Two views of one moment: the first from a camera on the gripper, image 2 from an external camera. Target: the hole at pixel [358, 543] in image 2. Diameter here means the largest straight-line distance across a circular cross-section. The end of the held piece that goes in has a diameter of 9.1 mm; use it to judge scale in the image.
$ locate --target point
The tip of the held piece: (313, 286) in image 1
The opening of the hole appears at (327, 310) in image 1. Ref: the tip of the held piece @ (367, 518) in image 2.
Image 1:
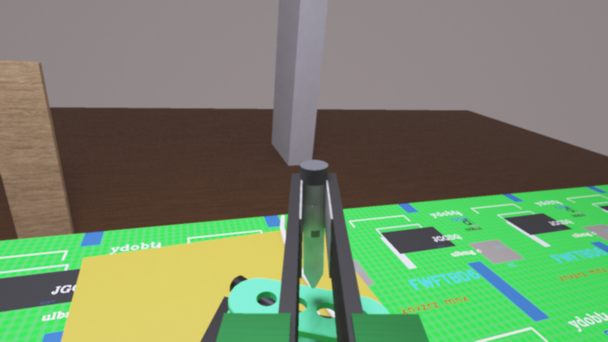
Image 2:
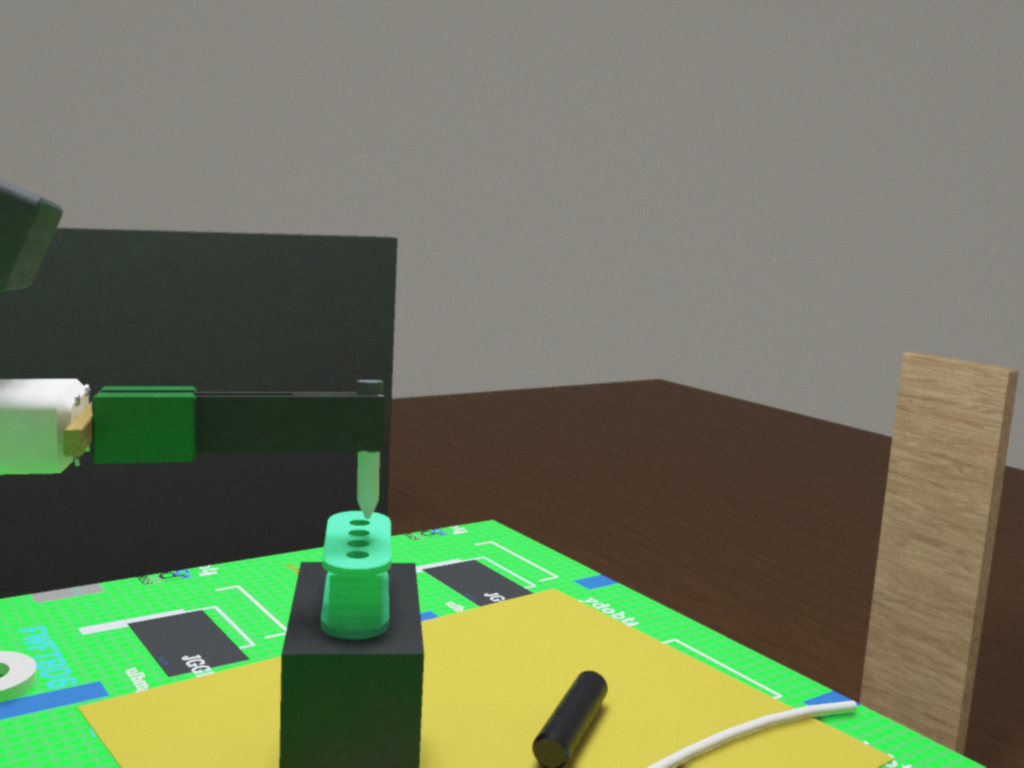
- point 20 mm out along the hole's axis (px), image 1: (332, 274)
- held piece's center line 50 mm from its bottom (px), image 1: (314, 187)
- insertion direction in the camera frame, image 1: [-0.08, 0.92, 0.38]
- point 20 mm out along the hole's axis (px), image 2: (359, 498)
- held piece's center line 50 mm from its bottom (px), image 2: (369, 403)
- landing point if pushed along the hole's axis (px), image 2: (367, 537)
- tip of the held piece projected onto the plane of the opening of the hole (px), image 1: (311, 301)

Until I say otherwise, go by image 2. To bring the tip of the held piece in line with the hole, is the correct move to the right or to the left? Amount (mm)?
left, 4 mm

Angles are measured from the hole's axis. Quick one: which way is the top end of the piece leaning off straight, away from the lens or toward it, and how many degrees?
Away from the lens, 5°

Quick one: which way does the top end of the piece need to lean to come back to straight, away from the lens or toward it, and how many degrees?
Toward the lens, 5°

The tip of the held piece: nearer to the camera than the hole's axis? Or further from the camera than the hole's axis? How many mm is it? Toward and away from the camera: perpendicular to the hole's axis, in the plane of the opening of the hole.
further, 8 mm

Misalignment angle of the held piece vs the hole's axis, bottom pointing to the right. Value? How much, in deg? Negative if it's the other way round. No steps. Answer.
+1

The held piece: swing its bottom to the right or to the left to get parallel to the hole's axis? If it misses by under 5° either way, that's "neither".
neither

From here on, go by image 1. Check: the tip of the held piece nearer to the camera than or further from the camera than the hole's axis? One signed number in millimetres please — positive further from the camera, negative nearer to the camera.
+4
